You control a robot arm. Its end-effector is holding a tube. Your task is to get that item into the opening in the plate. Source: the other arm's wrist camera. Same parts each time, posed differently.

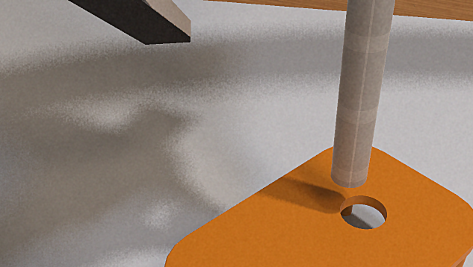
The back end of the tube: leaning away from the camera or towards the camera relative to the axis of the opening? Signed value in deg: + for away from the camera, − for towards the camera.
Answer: +1
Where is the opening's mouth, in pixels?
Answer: (363, 211)
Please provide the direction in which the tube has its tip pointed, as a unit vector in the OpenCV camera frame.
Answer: [0.00, 0.75, 0.66]
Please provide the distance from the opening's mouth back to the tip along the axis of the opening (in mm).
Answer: 11.5 mm

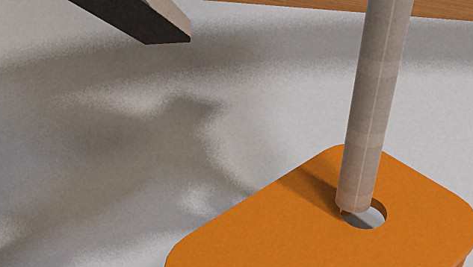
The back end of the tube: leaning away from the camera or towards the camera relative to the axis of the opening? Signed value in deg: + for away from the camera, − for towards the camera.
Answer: +9
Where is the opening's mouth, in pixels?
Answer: (363, 211)
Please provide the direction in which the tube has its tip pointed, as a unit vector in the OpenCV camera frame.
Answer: [-0.06, 0.82, 0.56]
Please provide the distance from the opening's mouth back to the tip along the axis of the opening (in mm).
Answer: 3.5 mm

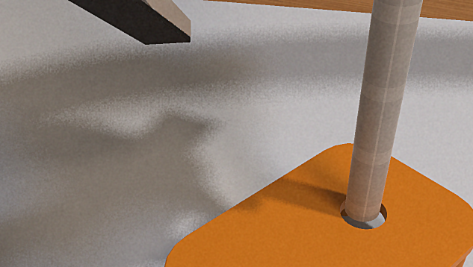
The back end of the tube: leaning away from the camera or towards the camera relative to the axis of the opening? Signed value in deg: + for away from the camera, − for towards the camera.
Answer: 0
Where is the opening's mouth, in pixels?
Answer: (363, 211)
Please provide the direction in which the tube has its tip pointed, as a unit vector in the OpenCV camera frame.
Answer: [0.00, 0.74, 0.67]
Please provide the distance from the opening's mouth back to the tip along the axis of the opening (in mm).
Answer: 0.7 mm

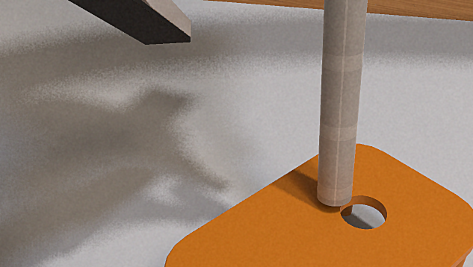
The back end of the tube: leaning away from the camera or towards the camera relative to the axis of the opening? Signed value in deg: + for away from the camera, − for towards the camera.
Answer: +9
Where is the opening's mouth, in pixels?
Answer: (363, 211)
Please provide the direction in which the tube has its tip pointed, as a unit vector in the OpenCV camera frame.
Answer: [0.02, 0.84, 0.55]
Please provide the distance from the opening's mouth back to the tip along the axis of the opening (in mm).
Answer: 2.5 mm

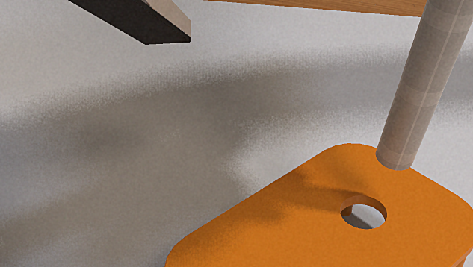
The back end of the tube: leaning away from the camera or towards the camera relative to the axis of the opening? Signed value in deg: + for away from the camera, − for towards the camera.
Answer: -3
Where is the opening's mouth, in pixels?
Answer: (363, 211)
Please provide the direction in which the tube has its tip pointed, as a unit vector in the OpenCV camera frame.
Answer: [-0.10, 0.68, 0.73]
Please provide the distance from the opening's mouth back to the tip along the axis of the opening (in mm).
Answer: 19.9 mm

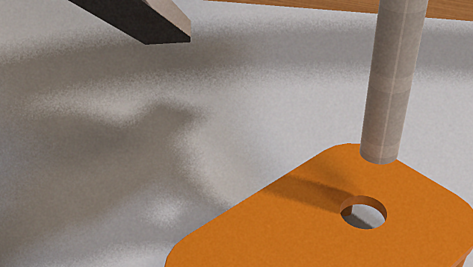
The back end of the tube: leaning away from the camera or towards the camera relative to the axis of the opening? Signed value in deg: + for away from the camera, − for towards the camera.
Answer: +1
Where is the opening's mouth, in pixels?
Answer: (363, 211)
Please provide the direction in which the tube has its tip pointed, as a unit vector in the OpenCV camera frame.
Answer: [0.01, 0.75, 0.66]
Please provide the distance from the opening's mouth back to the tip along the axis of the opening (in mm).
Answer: 20.9 mm

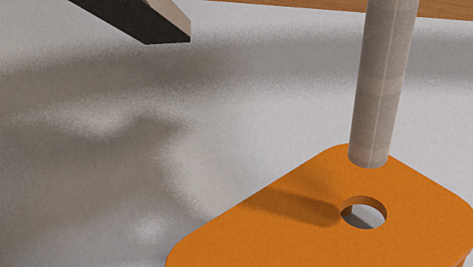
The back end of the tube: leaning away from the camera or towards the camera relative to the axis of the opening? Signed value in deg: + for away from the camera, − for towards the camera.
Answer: 0
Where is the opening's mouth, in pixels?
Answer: (363, 211)
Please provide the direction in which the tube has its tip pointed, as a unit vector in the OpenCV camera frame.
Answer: [0.00, 0.74, 0.67]
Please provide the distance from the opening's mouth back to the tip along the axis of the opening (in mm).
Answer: 24.3 mm

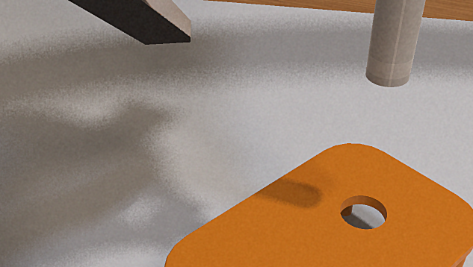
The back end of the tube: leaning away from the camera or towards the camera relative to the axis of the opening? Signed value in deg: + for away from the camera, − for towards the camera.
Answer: 0
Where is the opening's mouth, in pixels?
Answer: (363, 211)
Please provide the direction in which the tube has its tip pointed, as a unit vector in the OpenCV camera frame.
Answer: [0.00, 0.74, 0.67]
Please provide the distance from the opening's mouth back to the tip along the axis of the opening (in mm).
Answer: 44.1 mm
